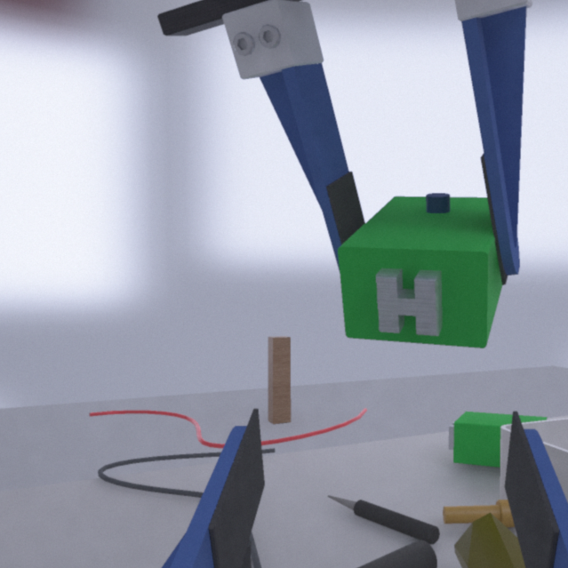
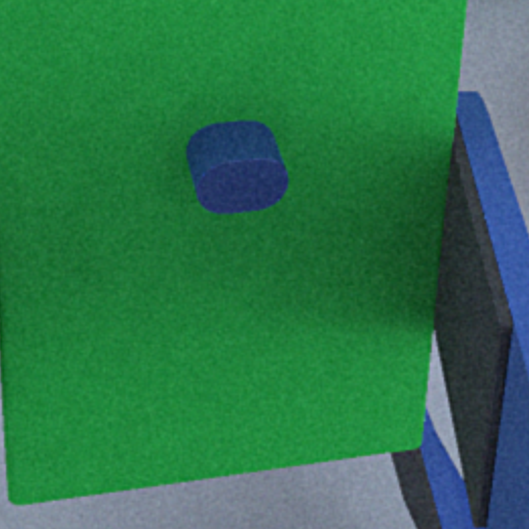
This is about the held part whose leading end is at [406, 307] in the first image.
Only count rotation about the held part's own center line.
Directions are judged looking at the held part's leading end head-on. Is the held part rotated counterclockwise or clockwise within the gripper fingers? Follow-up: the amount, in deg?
10 degrees clockwise
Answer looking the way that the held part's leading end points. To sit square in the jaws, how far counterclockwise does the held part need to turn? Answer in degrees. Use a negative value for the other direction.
-10
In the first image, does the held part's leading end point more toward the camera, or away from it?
Toward
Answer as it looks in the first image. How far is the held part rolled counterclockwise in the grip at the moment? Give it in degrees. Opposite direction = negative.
-10
